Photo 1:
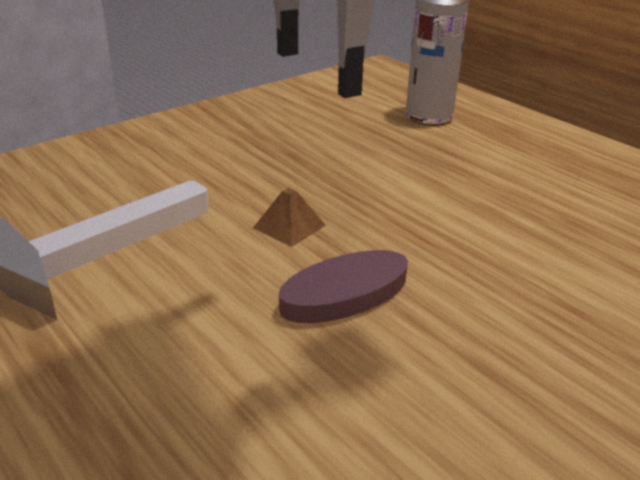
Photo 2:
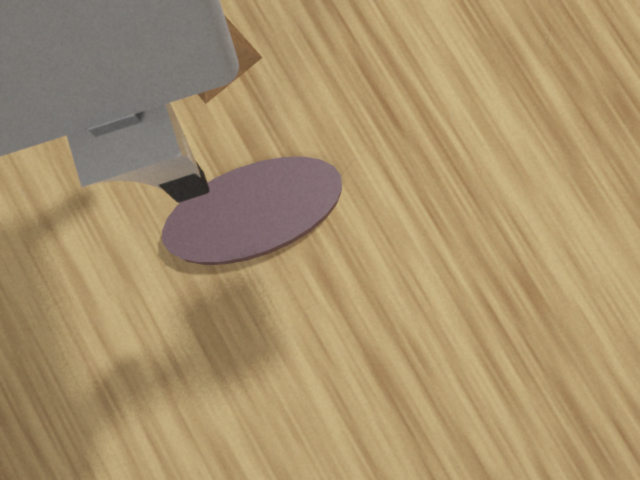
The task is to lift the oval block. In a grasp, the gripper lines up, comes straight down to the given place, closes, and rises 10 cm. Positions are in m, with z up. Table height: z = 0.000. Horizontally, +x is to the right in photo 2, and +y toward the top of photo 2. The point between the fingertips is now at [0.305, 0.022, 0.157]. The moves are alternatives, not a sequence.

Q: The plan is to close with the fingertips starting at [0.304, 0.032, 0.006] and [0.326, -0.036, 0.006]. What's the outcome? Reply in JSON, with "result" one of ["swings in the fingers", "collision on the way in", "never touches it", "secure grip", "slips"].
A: {"result": "secure grip"}

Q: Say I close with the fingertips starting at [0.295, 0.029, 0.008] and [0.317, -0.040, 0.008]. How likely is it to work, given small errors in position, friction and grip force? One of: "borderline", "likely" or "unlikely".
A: likely

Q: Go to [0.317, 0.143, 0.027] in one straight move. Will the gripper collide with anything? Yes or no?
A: No

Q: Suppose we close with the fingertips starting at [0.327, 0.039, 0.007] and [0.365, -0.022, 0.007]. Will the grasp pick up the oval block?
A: Yes.

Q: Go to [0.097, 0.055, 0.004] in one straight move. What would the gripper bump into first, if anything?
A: The hammer

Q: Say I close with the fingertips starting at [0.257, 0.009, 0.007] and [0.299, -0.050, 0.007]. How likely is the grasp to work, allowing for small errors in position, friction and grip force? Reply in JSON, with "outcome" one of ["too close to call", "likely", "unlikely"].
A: {"outcome": "unlikely"}

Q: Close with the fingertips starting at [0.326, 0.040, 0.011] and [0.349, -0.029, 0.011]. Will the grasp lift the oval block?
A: Yes.

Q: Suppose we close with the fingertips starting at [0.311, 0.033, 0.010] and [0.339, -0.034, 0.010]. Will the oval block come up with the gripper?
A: Yes.

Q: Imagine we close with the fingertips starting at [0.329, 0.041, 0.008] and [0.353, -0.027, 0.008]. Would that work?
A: Yes

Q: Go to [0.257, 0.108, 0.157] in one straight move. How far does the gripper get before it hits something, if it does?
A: All the way
